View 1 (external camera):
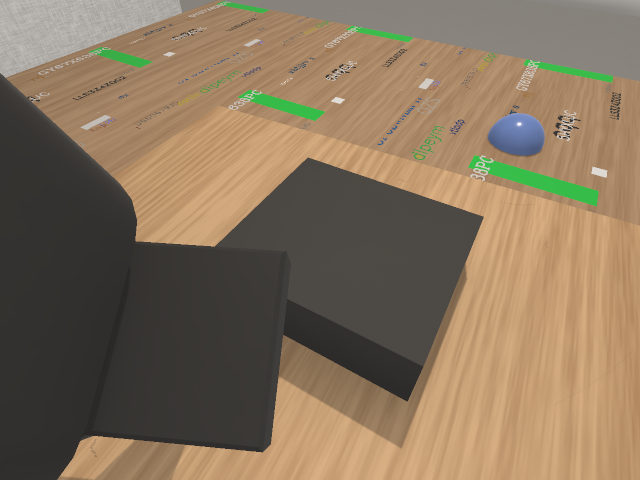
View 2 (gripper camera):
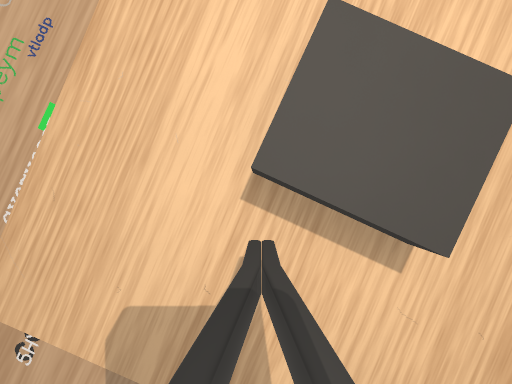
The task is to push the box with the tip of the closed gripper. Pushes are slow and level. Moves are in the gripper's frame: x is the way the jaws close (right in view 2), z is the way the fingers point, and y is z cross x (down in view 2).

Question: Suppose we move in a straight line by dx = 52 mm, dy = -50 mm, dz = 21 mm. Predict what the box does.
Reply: It slides along with almost no turn.

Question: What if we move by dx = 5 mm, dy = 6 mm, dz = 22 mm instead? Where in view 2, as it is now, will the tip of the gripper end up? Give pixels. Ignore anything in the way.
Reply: (270, 240)

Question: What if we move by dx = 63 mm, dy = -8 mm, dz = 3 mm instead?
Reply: (385, 239)

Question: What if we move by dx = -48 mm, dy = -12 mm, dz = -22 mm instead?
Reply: (143, 265)
